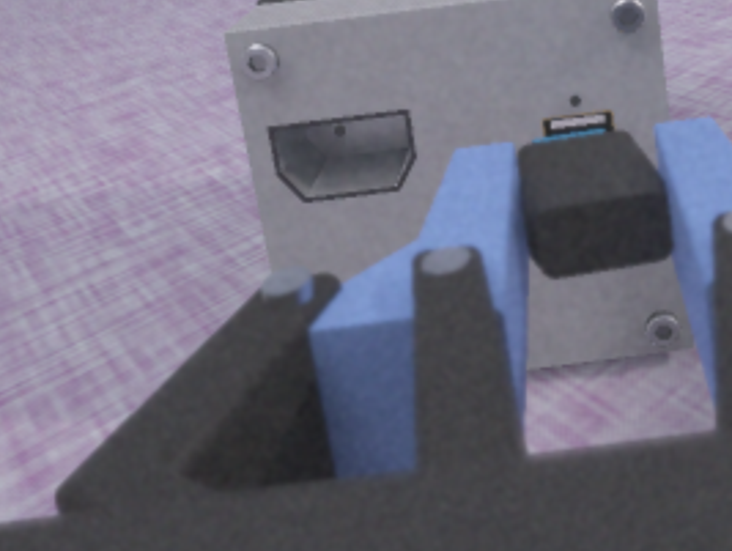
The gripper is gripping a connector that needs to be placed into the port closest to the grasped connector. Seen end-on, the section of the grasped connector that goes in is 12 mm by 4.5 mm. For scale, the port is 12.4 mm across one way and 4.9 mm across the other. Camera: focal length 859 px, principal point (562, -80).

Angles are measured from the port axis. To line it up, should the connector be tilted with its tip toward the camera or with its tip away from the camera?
Tilt it 11.2° with its tip toward the camera.
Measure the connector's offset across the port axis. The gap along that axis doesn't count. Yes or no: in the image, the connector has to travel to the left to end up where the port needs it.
No
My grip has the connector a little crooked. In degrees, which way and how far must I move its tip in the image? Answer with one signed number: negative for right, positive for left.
-4.4°
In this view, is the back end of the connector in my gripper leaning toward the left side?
No
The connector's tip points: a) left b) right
a
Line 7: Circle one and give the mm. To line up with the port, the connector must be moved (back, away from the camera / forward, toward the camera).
Back, away from the camera, 2.3 mm
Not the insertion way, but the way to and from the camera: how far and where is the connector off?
2.3 mm too close to the camera
